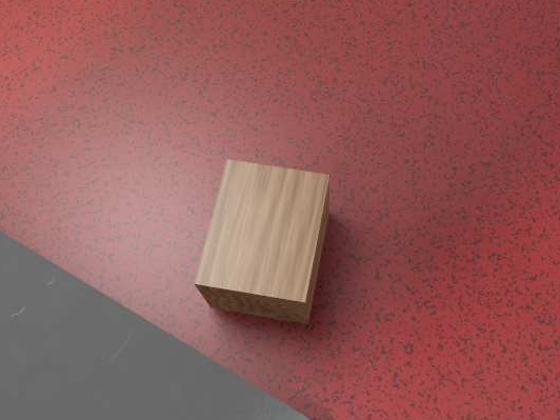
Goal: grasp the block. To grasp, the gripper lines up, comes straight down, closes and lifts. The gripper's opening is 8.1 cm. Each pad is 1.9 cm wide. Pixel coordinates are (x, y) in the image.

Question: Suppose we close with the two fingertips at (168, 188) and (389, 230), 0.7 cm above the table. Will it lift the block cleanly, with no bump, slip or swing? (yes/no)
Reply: yes
